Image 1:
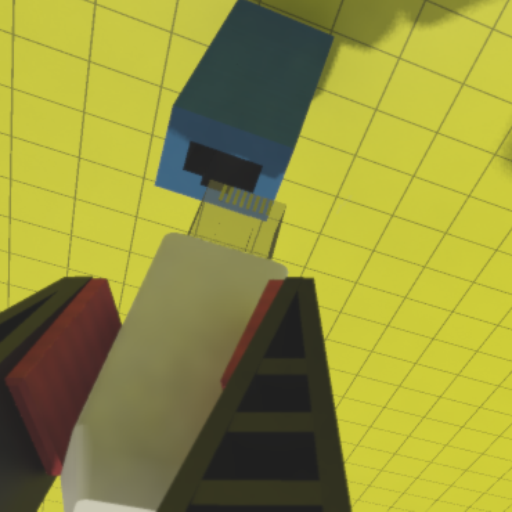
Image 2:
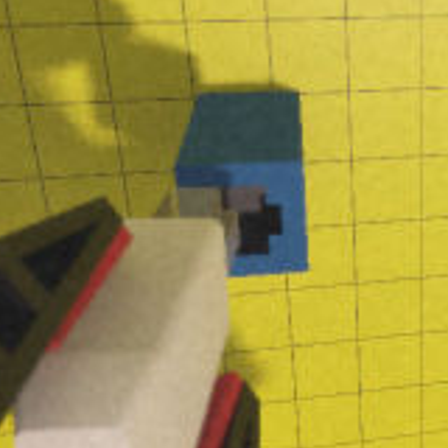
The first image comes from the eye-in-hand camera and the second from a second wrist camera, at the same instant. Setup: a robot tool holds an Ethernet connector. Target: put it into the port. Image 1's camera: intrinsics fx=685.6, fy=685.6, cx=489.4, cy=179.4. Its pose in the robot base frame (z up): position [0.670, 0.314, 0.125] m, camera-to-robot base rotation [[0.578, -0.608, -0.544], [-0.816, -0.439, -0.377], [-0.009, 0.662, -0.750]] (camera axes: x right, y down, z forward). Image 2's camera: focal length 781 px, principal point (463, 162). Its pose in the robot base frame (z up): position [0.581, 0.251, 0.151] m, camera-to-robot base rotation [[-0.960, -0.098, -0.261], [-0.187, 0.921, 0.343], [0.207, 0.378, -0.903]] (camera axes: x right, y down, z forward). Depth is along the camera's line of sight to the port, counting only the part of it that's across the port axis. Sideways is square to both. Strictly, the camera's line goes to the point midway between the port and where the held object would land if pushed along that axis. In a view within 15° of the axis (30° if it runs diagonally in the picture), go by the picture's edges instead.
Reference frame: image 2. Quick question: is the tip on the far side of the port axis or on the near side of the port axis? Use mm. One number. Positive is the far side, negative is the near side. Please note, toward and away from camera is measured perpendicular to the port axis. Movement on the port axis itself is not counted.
-4.4
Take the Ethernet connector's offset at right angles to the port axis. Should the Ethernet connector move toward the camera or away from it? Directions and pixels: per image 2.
away
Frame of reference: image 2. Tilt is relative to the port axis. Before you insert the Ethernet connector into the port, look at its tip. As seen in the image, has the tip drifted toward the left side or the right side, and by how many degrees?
The right side, 5 degrees
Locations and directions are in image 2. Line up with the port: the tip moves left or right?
right
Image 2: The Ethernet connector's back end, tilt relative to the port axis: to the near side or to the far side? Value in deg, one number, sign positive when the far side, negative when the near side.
-1
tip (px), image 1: (243, 206)
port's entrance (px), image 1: (222, 167)
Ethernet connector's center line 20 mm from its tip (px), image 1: (209, 303)
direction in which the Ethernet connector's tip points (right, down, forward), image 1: [-0.06, -0.61, 0.79]
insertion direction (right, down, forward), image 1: [0.01, -0.66, 0.75]
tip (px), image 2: (198, 225)
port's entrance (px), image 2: (244, 221)
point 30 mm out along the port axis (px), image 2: (233, 331)
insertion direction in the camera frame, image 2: [-0.21, -0.38, 0.90]
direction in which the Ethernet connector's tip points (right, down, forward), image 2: [-0.12, -0.35, 0.93]
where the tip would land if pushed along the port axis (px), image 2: (205, 190)
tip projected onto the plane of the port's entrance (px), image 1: (263, 157)
